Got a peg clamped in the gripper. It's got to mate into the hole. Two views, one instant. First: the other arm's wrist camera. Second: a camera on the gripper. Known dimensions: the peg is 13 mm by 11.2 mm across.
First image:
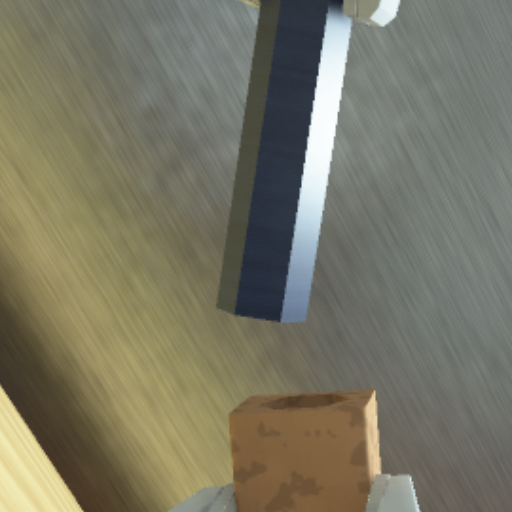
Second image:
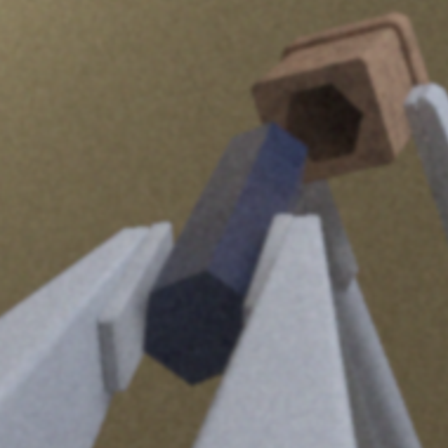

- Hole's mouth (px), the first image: x=305, y=401
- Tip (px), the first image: x=261, y=314
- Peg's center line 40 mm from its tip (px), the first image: x=302, y=39
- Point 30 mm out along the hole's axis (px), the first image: x=289, y=198
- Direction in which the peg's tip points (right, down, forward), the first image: [-0.17, 0.98, 0.10]
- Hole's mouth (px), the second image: x=322, y=123
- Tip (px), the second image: x=266, y=163
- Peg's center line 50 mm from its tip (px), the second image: x=219, y=277
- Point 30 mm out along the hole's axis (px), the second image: x=261, y=187
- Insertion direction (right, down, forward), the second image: [0.15, -0.23, 0.96]
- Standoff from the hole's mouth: 13.3 mm
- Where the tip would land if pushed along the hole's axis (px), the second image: x=293, y=136
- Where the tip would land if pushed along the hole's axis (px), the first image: x=268, y=404
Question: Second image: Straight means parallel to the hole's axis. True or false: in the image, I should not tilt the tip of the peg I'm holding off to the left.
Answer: True
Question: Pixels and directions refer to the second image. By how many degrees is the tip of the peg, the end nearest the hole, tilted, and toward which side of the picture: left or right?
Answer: 12° to the left
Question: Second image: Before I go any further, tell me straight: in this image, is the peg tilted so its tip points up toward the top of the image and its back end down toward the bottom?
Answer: No
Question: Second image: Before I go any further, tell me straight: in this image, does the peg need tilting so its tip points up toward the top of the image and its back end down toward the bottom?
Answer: Yes
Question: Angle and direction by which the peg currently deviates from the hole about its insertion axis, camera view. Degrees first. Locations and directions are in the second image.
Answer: 5° counterclockwise
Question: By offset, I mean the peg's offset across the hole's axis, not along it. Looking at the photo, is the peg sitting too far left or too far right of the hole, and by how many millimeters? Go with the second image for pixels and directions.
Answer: Too far left, 4.8 mm
